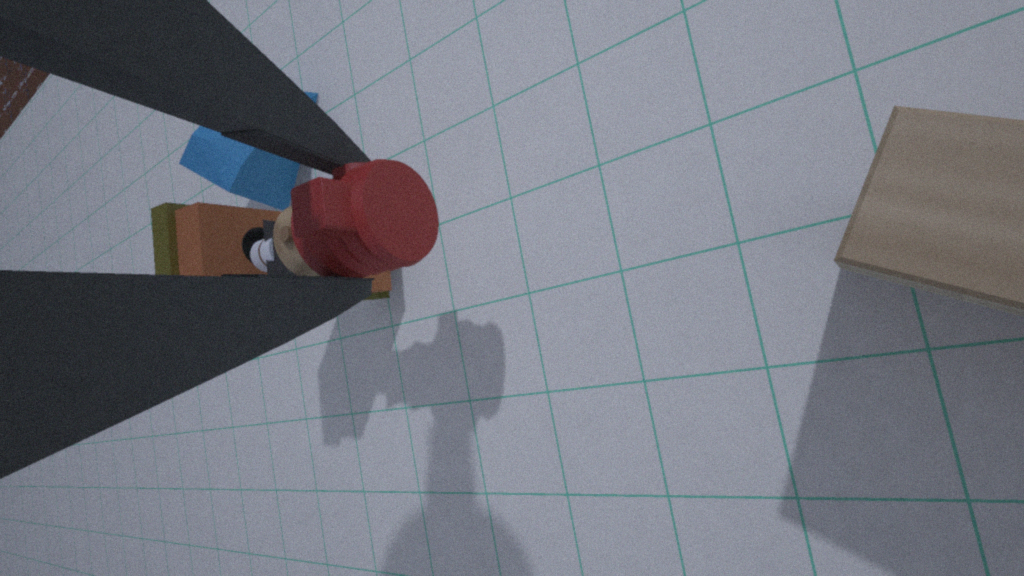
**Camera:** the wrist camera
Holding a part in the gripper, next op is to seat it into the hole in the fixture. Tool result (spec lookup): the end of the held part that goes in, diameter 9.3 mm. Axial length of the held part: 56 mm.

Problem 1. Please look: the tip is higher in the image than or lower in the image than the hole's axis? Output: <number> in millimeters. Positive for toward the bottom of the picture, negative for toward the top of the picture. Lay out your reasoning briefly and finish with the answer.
Tip at (265, 256), hole at (261, 246)
Gap along the axis ≈ 2.9 mm
Pushed straight in, it lands at (259, 257)
Its miss has a component of 10.0 px toward the bottom of the picture
Scale that way ≈ 3.52 px/mm
Offset = 10.0 / 3.52 = 2.8 mm
Answer: 2.8

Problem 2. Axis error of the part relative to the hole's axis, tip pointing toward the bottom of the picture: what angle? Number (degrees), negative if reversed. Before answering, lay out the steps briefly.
Tip at (265, 256)
50 mm back along its center line: (385, 216)
If it were straight, that would be at (387, 228)
The difference has a component of 11.6 px toward the top of the picture
At about 4.38 px/mm, that's 11.6 / 4.38 = 2.6 mm
Its back end leans asin(2.6 / 50) = 3° that way, so its tip points toward the bottom of the picture
Answer: 3

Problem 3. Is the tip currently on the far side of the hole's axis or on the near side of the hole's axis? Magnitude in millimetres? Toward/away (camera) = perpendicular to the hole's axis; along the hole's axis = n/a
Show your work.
Tip at (265, 256), hole at (261, 246)
Gap along the axis ≈ 2.9 mm
Pushed straight in, it lands at (259, 257)
Its miss has a component of 5.1 px to the near side
Scale that way ≈ 3.22 px/mm
Offset = 5.1 / 3.22 = 1.6 mm
Answer: 1.6 mm to the near side

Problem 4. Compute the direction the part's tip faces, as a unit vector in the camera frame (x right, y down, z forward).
[-0.82, 0.15, 0.55]
